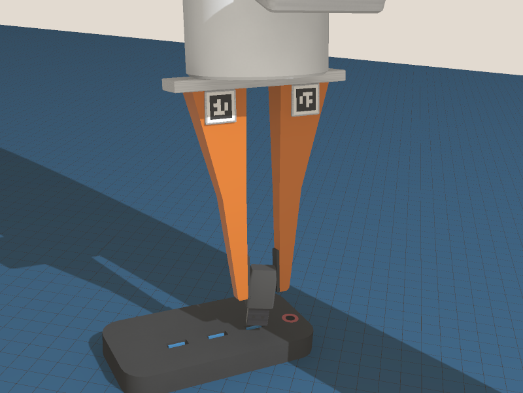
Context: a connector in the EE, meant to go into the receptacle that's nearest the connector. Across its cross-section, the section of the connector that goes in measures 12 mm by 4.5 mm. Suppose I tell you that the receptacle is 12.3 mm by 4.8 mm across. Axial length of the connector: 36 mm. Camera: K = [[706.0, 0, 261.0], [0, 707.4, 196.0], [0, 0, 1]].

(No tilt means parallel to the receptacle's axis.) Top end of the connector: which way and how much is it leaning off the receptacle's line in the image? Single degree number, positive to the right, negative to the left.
3°
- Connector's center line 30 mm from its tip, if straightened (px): (259, 277)
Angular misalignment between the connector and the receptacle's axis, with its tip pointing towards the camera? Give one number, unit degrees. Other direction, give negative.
1
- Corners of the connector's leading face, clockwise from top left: (245, 321), (266, 322), (267, 326), (246, 325)
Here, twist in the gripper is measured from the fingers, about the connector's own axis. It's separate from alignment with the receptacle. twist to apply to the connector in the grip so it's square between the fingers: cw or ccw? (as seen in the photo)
ccw
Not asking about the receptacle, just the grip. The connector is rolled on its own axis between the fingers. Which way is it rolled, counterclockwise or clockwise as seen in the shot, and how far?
Clockwise, 21°
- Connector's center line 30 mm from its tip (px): (262, 277)
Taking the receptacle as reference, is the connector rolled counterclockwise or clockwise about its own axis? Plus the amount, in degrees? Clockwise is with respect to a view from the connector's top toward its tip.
Clockwise, 21 degrees
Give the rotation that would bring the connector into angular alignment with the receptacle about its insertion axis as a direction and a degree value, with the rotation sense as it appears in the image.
anticlockwise 21 deg
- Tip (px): (256, 323)
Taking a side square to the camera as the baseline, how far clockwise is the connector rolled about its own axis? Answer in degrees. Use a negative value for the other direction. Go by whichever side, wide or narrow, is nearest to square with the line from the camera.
-10
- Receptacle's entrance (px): (254, 326)
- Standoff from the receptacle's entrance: 5.5 mm
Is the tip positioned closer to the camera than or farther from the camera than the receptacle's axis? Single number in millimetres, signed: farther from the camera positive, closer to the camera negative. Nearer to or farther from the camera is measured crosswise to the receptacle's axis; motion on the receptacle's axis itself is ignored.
-6.2
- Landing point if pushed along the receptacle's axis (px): (256, 332)
